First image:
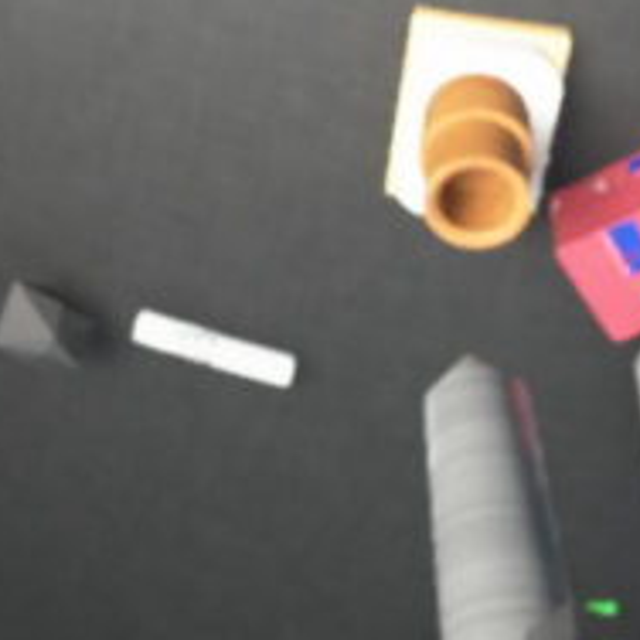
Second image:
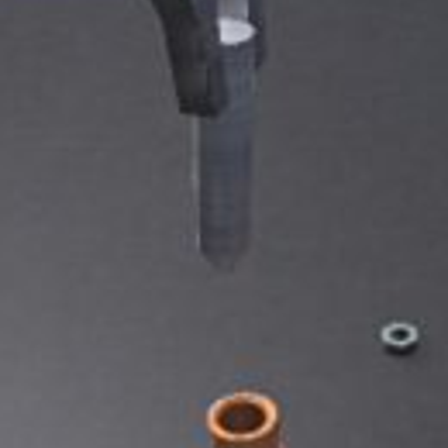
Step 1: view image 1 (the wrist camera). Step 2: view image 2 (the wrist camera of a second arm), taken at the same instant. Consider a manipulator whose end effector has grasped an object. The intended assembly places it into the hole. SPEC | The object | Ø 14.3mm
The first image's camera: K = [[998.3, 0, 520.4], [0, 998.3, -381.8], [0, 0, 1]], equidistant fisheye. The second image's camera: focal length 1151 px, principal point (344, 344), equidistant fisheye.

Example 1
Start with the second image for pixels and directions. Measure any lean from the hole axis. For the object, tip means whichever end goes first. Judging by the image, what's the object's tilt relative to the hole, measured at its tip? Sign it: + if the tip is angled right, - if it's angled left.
-4°
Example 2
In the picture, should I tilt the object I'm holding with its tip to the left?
No
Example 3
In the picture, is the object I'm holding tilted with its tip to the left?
Yes
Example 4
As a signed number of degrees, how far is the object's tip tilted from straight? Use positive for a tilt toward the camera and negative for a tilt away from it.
-3°
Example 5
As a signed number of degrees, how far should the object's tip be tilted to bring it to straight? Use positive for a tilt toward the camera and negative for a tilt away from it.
+3°
